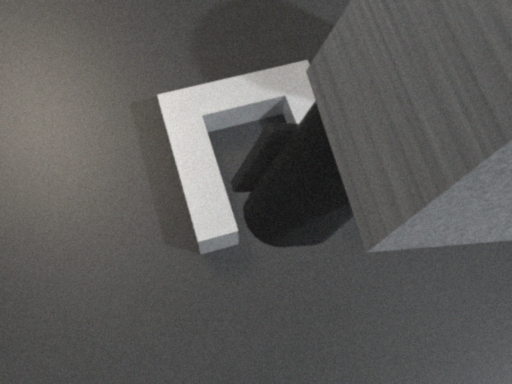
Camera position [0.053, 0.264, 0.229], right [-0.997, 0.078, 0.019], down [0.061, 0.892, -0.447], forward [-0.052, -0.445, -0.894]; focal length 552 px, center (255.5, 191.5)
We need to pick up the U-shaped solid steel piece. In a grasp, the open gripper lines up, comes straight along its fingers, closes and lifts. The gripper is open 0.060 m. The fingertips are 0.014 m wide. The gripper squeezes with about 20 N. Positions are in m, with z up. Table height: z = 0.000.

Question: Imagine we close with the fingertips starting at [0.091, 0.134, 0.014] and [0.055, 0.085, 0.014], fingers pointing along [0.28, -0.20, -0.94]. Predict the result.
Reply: It slips out as the fingers close.
